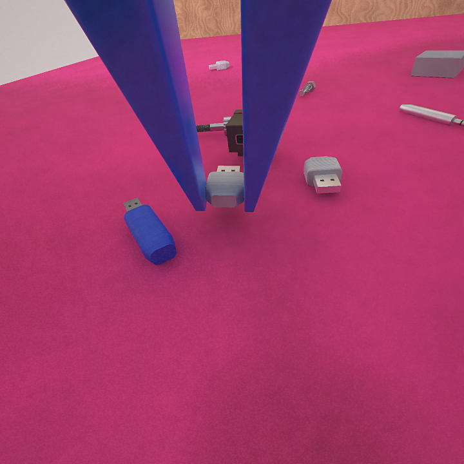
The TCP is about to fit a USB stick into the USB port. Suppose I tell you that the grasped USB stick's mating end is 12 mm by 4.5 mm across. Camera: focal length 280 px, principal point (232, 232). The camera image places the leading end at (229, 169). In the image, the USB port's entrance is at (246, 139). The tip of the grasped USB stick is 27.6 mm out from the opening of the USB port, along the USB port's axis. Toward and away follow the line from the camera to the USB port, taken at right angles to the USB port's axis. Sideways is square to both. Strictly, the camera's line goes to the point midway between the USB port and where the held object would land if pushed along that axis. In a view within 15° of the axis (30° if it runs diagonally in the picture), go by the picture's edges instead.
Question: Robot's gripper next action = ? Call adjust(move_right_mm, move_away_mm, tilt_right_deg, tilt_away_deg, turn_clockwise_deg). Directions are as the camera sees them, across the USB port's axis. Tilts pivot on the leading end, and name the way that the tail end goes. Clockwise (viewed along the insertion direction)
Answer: adjust(0.5, -6.3, -9, 7, -5)
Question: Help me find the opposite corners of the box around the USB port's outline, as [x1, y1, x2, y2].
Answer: [236, 135, 257, 143]
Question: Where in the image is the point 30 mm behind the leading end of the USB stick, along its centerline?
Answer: (224, 199)
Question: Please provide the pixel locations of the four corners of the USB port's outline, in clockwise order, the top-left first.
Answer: (236, 135), (256, 135), (257, 143), (237, 143)
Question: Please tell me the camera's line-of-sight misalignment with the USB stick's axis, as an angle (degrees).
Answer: 27.8°
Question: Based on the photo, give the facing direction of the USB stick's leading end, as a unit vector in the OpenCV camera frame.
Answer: [0.07, -0.64, 0.76]
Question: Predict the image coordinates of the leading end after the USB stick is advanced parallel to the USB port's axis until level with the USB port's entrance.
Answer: (241, 147)
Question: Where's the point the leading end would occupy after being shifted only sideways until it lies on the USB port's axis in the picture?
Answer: (234, 161)
